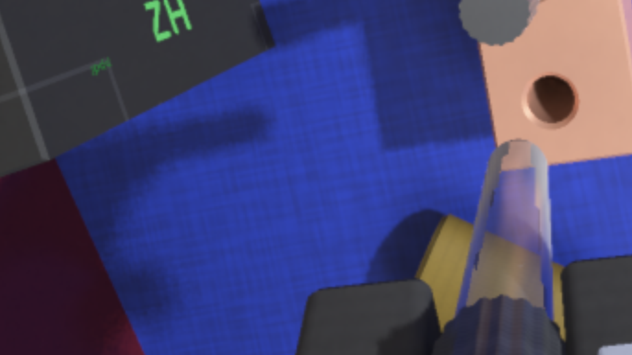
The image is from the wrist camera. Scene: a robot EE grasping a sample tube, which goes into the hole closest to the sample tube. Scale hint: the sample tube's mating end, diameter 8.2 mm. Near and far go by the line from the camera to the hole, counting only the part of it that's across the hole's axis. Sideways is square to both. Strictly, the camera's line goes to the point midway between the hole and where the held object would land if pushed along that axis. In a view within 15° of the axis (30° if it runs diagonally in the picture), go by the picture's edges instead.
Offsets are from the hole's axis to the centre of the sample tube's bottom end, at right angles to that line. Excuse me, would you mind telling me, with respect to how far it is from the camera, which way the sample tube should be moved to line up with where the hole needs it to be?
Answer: Farther from the camera
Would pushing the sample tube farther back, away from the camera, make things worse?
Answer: No
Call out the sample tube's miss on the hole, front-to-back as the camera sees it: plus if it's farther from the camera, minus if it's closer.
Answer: -2 mm
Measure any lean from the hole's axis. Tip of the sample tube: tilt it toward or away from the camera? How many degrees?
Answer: Toward, 7.9°
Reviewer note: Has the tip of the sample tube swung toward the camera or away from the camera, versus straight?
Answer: The tip has swung 7.9° away from the camera.
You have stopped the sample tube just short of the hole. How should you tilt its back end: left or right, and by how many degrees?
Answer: Left, 5.7°
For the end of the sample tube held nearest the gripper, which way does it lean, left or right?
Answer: right
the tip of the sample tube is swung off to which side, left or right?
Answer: left
